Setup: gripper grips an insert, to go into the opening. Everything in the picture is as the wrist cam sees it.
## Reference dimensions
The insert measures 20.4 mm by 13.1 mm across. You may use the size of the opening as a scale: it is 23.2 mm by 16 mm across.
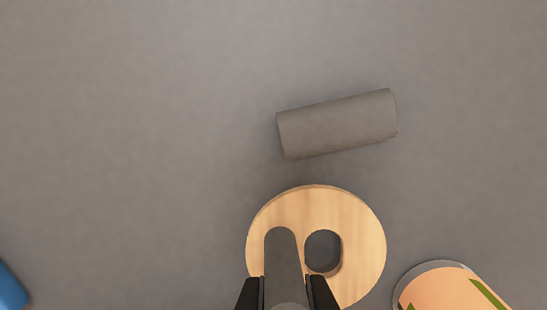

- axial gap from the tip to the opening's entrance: 0.4 mm
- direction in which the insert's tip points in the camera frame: [-0.02, -0.25, 0.97]
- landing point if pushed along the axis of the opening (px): (280, 248)
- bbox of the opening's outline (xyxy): [304, 230, 342, 279]
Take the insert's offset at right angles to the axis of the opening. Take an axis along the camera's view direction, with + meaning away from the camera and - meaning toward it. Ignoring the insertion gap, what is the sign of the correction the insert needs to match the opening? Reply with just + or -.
+
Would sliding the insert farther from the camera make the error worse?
No
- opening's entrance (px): (323, 255)
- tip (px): (280, 248)
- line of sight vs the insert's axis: 30 degrees
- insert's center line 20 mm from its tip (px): (283, 278)
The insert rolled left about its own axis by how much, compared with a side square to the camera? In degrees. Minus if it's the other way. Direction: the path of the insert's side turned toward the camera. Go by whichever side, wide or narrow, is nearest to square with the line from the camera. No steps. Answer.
-2
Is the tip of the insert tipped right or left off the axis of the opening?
left
